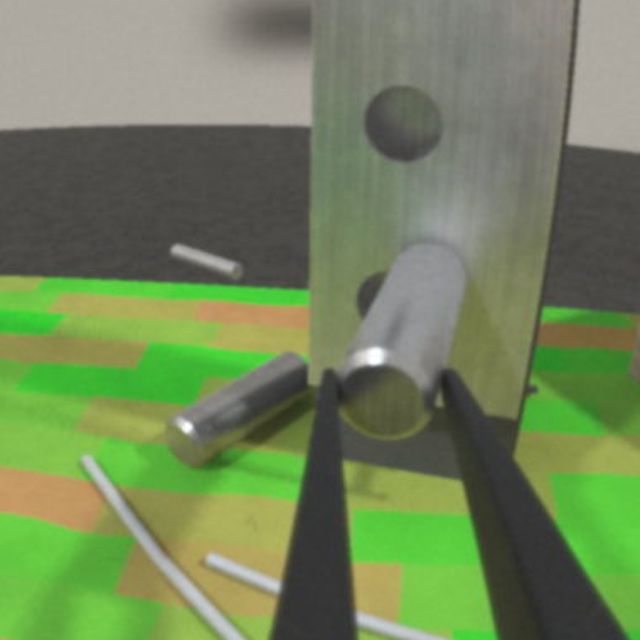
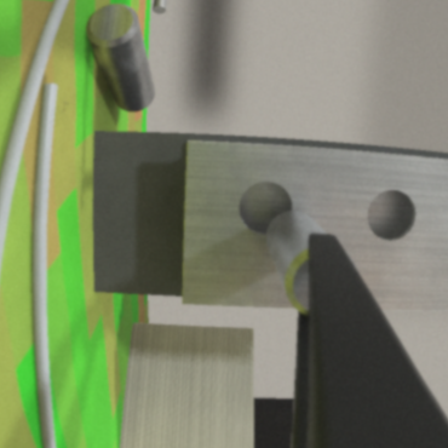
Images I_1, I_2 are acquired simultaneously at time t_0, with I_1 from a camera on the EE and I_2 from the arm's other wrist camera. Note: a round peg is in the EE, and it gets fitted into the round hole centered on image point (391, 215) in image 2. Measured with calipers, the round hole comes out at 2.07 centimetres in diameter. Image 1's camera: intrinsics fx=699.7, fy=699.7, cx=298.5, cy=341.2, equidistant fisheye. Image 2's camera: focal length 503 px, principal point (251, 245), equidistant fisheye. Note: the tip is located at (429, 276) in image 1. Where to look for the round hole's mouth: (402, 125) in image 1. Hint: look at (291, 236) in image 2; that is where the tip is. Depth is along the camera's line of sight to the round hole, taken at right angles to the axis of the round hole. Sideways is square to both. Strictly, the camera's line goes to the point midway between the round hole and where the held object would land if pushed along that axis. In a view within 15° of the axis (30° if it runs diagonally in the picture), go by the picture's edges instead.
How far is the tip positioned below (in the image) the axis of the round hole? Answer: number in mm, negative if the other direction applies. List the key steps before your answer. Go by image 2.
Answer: Tip at (291, 236), round hole at (391, 215)
Gap along the axis ≈ 1.3 mm
Pushed straight in, it lands at (291, 235)
Its miss has a component of 19.5 px down in the image
Scale that way ≈ 2.5 px/mm
Offset = 19.5 / 2.5 = 7.8 mm
Answer: +7.8

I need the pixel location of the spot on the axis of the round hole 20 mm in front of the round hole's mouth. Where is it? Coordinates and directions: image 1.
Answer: (387, 139)

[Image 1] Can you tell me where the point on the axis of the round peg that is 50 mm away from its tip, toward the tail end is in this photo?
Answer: (395, 365)

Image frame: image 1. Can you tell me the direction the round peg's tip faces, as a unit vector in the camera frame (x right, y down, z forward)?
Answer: [0.31, -0.45, 0.84]

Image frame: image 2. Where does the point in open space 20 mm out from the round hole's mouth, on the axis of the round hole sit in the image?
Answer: (409, 224)

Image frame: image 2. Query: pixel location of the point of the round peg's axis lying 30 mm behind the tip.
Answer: (303, 254)

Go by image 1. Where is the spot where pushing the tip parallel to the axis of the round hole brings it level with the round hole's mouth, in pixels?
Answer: (430, 274)

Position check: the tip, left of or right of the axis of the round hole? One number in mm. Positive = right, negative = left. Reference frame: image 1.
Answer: +25.8
